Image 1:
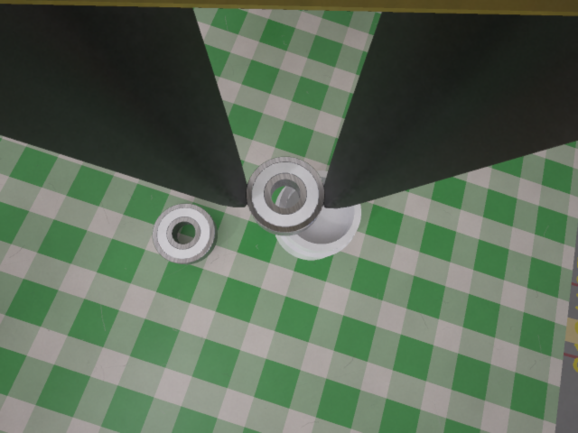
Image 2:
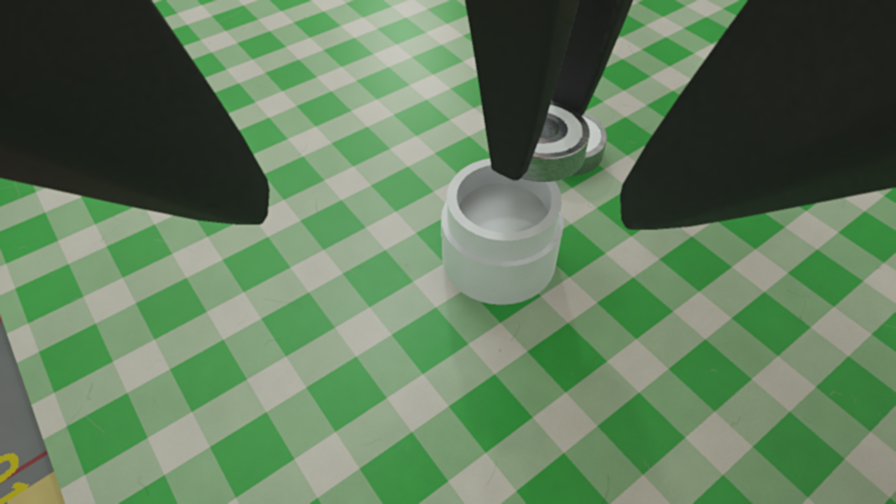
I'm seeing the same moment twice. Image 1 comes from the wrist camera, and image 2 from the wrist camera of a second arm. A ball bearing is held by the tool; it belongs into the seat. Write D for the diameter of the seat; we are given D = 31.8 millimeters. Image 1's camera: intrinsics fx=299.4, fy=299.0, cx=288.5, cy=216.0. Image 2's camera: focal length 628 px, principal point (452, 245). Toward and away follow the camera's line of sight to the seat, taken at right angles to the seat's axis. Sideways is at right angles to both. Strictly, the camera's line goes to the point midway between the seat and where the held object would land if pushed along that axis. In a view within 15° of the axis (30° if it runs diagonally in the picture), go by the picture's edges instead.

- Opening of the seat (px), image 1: (320, 209)
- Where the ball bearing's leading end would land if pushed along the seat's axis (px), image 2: (535, 170)
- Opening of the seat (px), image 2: (504, 196)
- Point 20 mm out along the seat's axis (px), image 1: (329, 198)
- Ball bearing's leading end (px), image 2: (537, 150)
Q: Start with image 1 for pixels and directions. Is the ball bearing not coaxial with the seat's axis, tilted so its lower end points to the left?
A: No
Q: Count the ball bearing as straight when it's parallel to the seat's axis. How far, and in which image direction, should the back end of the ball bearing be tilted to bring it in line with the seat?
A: 3° to the right
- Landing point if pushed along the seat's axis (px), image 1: (284, 204)
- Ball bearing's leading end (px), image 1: (285, 199)
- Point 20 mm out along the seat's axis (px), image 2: (508, 151)
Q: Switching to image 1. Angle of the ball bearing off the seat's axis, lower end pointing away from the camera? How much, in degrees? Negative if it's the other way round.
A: 2
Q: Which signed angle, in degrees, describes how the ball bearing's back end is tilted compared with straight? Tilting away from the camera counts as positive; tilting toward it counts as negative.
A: -2°
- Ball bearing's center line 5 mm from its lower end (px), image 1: (285, 196)
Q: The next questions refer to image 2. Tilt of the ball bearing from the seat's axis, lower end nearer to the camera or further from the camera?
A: Nearer
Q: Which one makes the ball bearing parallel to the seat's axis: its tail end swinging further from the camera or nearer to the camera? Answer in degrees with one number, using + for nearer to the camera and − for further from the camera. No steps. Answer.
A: 3
